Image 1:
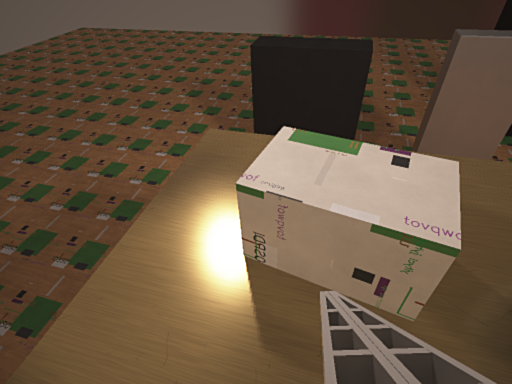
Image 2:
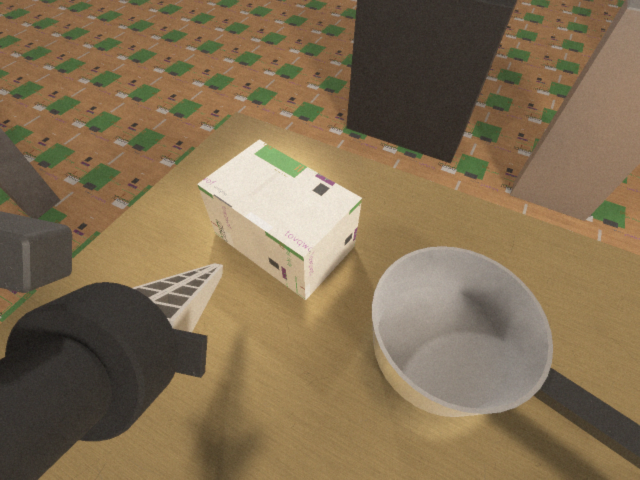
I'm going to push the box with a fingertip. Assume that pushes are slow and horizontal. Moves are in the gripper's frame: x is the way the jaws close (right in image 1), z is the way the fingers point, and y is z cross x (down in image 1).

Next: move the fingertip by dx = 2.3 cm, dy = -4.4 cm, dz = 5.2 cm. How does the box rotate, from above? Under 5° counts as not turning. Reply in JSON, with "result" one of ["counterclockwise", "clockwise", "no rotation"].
{"result": "no rotation"}

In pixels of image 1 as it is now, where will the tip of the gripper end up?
(341, 207)

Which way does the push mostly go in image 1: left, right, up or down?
up

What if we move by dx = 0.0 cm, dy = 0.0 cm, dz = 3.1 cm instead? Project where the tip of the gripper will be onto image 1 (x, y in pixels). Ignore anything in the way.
(316, 282)

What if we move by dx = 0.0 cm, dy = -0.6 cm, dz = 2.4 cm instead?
(318, 276)
